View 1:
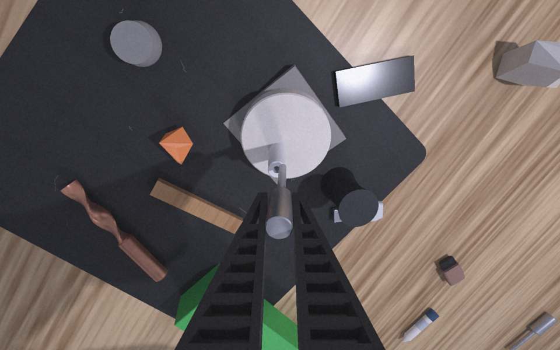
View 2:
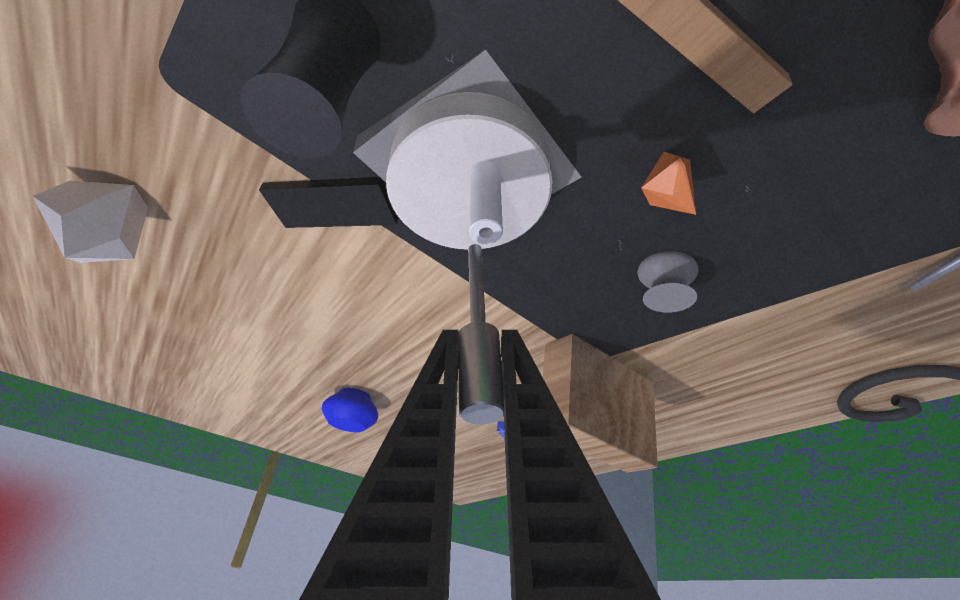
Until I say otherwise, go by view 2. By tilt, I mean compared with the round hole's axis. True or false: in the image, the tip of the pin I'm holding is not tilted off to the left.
False
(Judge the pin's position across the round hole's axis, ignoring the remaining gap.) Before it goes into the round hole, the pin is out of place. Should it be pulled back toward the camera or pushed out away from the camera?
Pulled back
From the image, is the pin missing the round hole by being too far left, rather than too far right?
Yes
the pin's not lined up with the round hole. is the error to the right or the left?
to the left
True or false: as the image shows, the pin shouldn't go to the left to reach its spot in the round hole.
True
